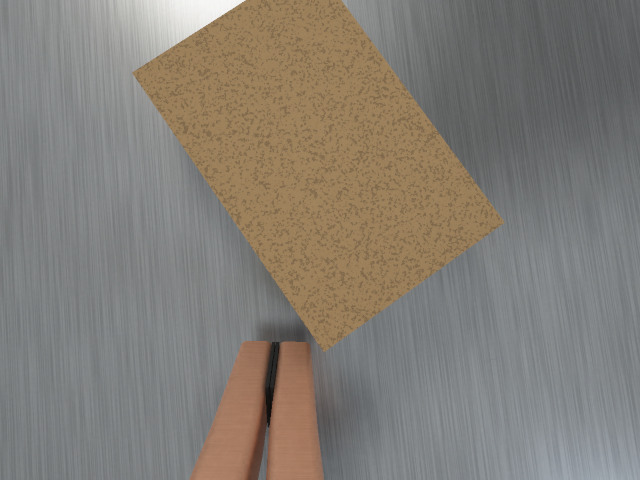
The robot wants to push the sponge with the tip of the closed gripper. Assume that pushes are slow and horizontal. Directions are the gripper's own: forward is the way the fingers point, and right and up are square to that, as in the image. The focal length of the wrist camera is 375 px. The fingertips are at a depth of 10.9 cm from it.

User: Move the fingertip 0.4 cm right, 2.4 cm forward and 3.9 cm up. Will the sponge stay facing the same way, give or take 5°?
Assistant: No

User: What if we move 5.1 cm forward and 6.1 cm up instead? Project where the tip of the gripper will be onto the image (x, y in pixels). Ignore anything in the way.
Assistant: [286, 113]
